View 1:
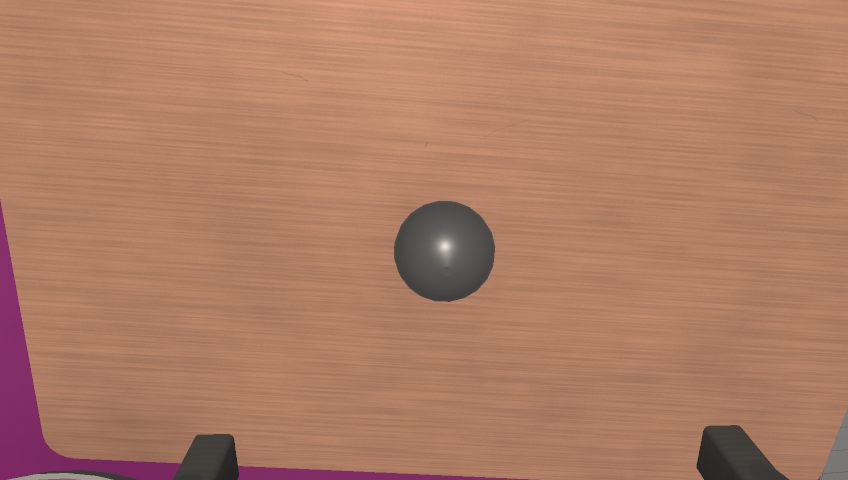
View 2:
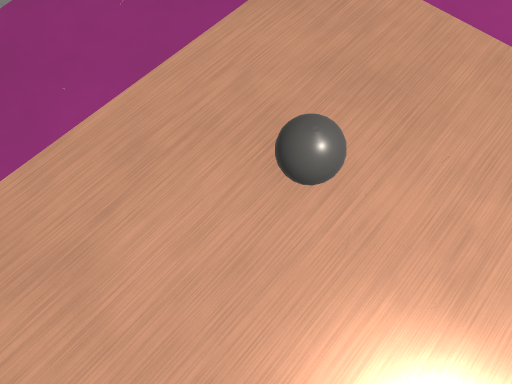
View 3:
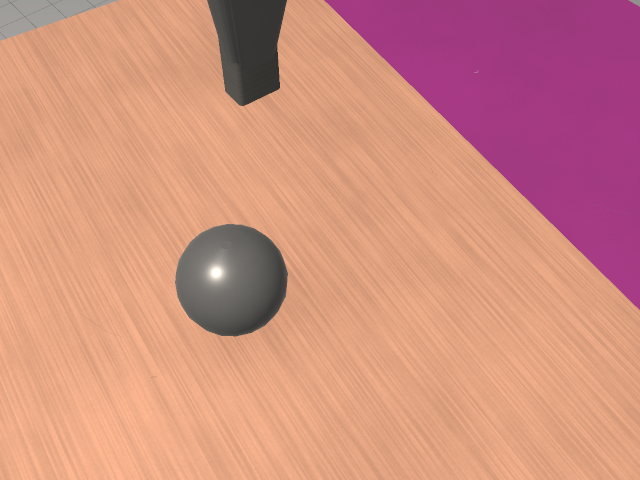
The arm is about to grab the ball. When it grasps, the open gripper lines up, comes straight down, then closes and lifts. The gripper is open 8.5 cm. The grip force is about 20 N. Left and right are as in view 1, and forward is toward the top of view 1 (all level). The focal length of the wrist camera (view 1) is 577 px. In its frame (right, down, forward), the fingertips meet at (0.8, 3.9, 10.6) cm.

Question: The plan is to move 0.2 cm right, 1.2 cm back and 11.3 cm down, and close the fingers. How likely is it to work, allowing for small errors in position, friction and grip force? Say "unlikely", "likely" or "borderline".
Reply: unlikely

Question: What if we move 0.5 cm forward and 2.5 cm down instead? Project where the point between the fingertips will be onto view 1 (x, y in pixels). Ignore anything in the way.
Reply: (459, 356)

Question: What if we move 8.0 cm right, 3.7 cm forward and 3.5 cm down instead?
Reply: (818, 201)

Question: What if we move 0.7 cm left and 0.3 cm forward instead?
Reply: (430, 439)

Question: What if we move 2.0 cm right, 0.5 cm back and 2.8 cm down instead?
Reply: (542, 384)

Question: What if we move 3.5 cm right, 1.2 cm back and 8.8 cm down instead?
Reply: (547, 299)

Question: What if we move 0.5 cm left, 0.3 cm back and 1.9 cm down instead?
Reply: (437, 401)
